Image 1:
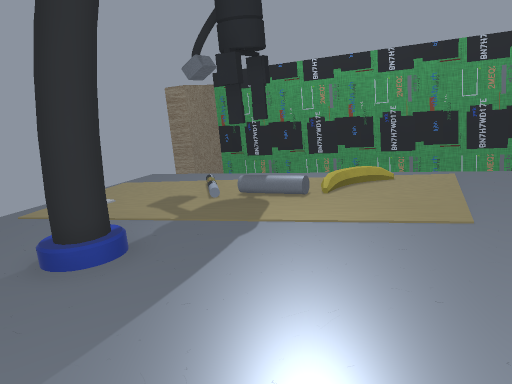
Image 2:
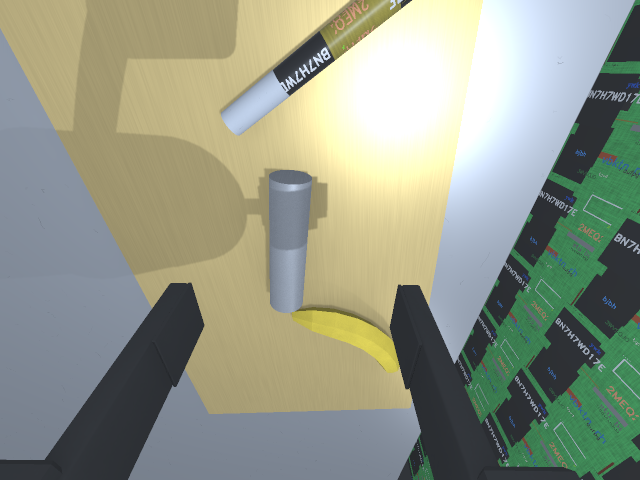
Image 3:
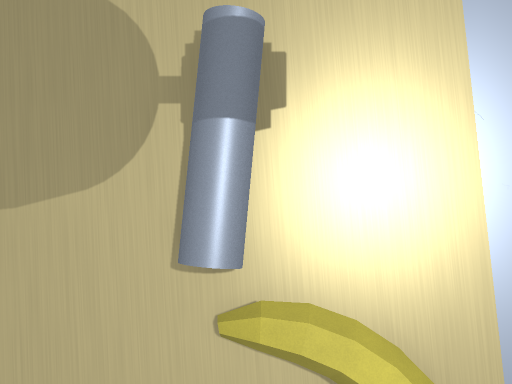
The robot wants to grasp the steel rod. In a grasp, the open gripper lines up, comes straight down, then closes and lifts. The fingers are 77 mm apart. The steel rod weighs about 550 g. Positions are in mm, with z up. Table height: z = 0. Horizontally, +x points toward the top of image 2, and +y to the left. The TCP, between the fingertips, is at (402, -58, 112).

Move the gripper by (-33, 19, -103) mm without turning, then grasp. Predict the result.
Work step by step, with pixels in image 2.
Open fingertips: (233, 239) and (333, 240)
Their height above the table: 10 mm
Way in: clear.
The fingers overlap it by 19 mm from their tips.
Width at the pads: 28 mm
Once gripped, the pads press on it head-on.
Weight: about 550 g
Center of mass: (288, 247), 4 mm horizontally from the middle of where it's gripped
The pads can hold that.
Answer: It's held firmly, and lifts cleanly.

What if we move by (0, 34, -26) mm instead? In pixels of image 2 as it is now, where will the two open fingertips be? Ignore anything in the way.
(149, 264) and (310, 265)

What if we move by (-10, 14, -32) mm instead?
(199, 272) and (349, 274)

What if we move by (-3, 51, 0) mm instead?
(74, 309) and (264, 311)

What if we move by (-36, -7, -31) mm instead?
(246, 312) and (384, 314)
